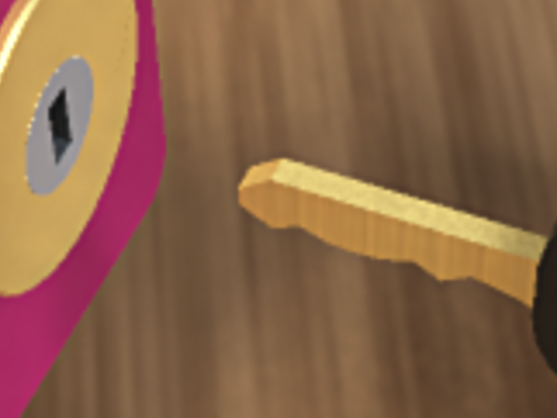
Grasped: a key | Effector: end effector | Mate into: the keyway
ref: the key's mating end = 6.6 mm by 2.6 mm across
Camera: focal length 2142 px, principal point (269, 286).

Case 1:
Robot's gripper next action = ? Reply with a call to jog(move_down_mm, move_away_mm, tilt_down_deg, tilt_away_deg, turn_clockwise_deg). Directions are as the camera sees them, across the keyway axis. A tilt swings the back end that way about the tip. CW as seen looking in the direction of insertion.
jog(-0.2, -0.2, 0, 0, 0)

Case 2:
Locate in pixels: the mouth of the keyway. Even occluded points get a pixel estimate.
(59, 126)

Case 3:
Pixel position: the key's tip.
(245, 185)

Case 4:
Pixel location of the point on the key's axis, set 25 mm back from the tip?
(525, 271)

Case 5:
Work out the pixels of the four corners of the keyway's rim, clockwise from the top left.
(63, 85), (71, 142), (55, 166), (47, 109)

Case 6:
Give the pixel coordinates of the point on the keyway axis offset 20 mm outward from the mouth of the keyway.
(271, 190)

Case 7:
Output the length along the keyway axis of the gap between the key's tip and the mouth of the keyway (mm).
17.6 mm

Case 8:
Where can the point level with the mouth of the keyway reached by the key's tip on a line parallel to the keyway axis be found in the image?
(59, 128)
